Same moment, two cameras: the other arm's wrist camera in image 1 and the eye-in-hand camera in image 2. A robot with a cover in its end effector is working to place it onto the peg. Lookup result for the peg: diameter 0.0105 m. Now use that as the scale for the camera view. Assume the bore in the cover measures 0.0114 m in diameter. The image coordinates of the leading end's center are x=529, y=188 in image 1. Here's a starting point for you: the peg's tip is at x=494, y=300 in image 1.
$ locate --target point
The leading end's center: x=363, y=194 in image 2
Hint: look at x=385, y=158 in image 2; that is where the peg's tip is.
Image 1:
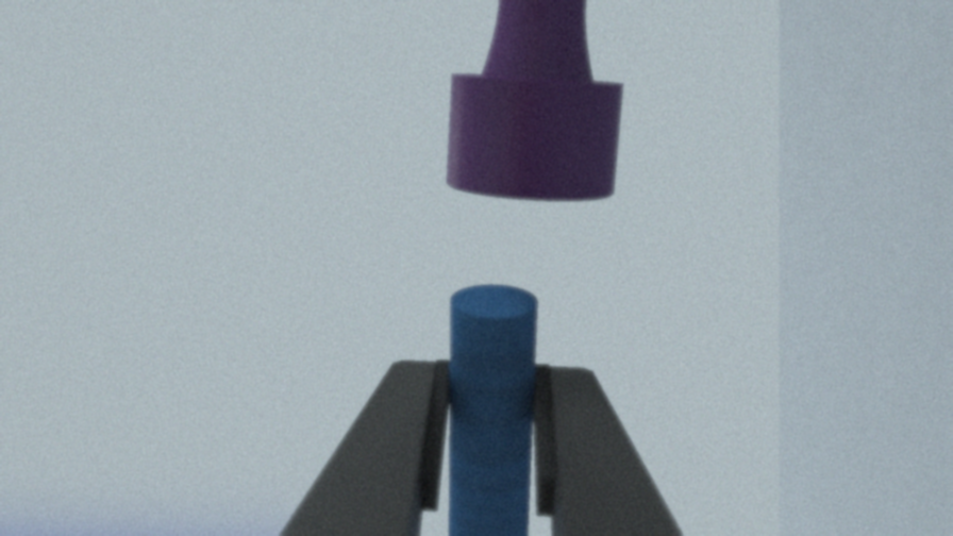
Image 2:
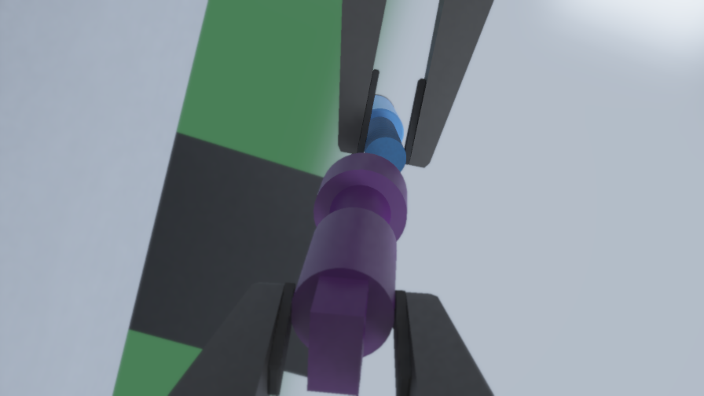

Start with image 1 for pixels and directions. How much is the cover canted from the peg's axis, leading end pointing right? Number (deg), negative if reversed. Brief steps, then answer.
Leading end at x=529, y=188
20 mm back along its center line: x=541, y=21
If it were straight, that would be at x=535, y=21
The difference has a component of 5.8 px right
At about 8.56 px/mm, that's 5.8 / 8.56 = 0.7 mm
Its rear end leans asin(0.7 / 20) = 2° that way, so its leading end points left
Answer: -2

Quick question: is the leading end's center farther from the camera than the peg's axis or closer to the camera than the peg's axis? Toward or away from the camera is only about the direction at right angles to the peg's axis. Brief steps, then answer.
Leading end at x=529, y=188, peg at x=494, y=300
Gap along the axis ≈ 11.7 mm
Pushed straight on, it lands at x=526, y=277
Its miss has a component of 23.5 px farther from the camera
Scale that way ≈ 3.0 px/mm
Offset = 23.5 / 3.0 = 7.8 mm
Answer: Farther

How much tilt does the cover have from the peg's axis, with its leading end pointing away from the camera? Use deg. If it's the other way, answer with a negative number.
-8

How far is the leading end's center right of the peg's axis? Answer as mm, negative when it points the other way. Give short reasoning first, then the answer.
Leading end at x=529, y=188, peg at x=494, y=300
Gap along the axis ≈ 11.7 mm
Pushed straight on, it lands at x=526, y=277
Its miss has a component of 31.7 px right
Scale that way ≈ 8.11 px/mm
Offset = 31.7 / 8.11 = 3.9 mm
Answer: 3.9
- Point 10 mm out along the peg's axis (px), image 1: x=495, y=220
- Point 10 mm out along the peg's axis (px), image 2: x=386, y=164
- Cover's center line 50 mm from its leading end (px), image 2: x=346, y=289
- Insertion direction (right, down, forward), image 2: [0.02, -0.21, 0.98]
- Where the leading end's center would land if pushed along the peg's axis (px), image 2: x=363, y=185

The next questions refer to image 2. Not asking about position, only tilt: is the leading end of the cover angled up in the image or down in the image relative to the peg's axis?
Up

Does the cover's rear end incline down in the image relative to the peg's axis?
Yes

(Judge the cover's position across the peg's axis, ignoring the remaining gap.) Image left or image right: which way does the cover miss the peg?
Image left

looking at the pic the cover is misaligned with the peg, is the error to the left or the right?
to the left
